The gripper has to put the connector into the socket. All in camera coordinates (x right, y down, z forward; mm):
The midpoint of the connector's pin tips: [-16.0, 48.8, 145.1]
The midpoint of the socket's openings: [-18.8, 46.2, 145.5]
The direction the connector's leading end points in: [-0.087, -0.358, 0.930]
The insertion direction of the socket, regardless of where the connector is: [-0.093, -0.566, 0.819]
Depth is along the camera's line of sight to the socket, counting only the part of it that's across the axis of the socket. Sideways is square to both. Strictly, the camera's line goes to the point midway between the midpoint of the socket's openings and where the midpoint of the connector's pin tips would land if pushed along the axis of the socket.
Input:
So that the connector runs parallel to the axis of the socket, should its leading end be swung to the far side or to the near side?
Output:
near side

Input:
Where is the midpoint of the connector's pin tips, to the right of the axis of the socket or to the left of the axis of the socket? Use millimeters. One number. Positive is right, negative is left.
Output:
3

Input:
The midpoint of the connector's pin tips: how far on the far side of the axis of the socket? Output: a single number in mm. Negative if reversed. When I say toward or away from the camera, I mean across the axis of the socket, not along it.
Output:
2

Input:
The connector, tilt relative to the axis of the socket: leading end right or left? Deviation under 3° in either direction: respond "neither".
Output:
neither
